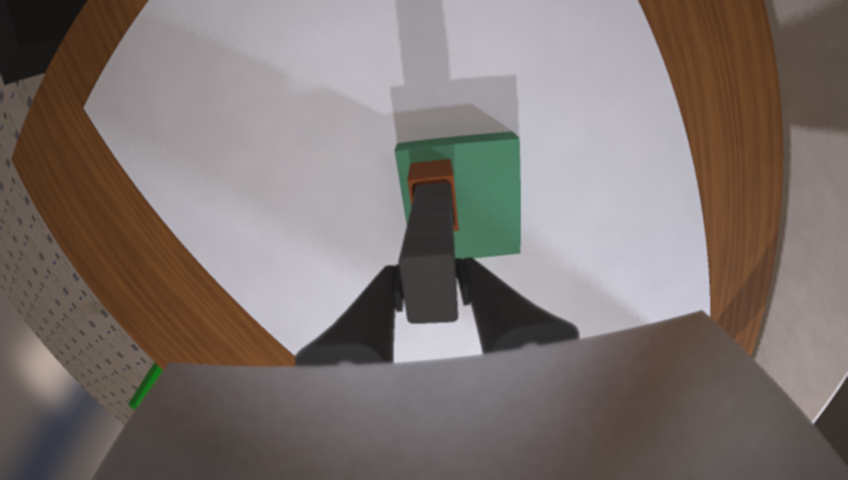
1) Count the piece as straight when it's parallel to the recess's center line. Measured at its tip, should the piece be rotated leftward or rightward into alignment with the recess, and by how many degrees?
Leftward, 1.8°

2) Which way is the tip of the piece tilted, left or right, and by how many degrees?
Right, 1.8 degrees

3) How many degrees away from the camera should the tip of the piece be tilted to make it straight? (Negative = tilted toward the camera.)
-4.1°

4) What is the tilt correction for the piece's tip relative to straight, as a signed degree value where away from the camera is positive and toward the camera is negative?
-4.1°

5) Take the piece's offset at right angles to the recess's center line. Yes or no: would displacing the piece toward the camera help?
No
